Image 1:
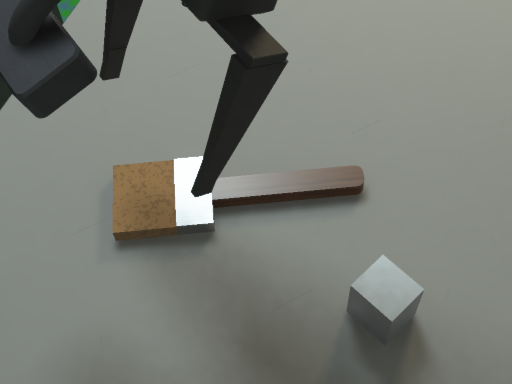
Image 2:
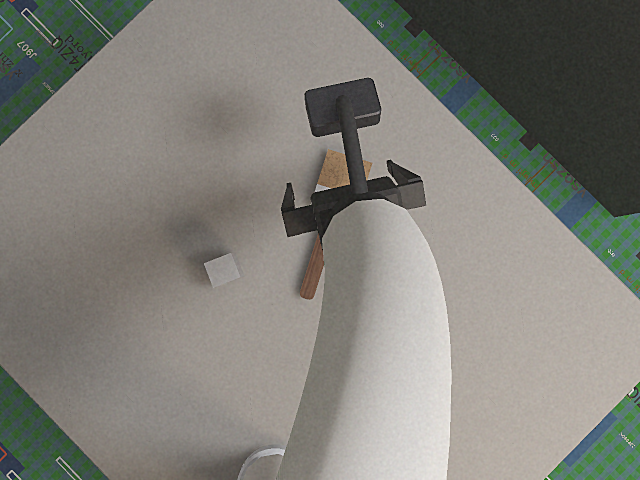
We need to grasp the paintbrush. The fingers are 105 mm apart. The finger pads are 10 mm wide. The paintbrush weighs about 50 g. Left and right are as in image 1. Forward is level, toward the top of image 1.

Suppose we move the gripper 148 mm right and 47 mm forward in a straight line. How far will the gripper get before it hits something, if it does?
All the way
